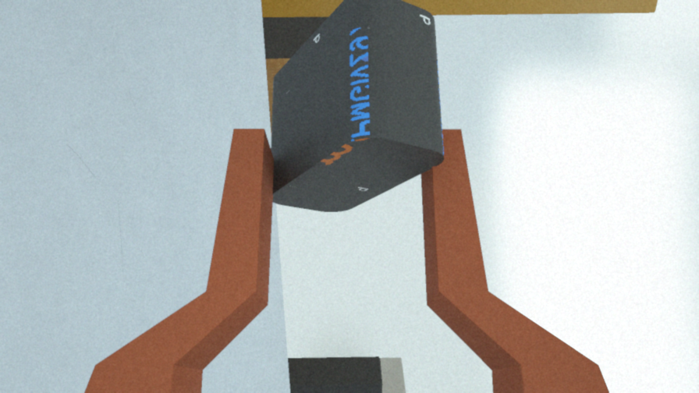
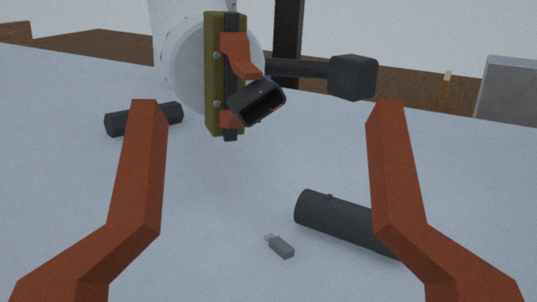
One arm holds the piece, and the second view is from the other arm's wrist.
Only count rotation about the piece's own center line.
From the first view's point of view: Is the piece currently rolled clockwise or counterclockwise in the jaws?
Clockwise

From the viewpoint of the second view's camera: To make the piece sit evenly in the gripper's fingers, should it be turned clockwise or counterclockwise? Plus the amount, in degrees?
Clockwise, 30.8°

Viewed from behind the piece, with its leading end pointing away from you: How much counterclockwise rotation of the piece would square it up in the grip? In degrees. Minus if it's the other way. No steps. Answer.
30.8

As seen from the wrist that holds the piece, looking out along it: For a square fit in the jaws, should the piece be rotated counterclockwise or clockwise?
Counterclockwise
